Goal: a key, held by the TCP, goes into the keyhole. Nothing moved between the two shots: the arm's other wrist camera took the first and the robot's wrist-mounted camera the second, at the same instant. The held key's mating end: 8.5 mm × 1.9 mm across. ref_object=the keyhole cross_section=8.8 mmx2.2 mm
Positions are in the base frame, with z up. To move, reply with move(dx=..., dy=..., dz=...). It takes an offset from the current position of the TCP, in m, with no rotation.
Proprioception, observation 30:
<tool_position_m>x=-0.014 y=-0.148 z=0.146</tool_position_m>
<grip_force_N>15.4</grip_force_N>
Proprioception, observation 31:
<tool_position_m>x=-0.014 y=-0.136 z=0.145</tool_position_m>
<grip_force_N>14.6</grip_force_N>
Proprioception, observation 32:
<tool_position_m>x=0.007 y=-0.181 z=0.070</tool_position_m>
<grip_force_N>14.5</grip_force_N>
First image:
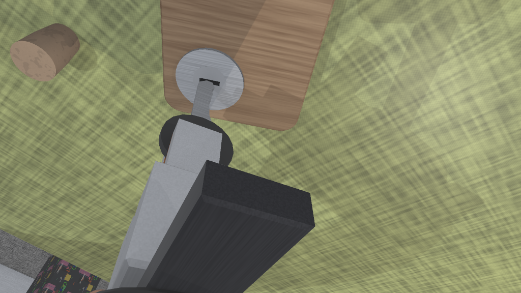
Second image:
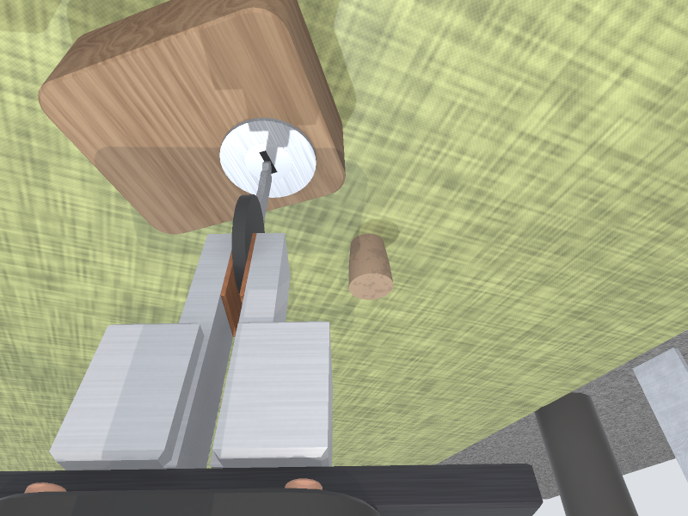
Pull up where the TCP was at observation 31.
x=-0.014 y=-0.136 z=0.145
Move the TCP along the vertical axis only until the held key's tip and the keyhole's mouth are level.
move(dx=0.000, dy=0.000, dz=-0.001)
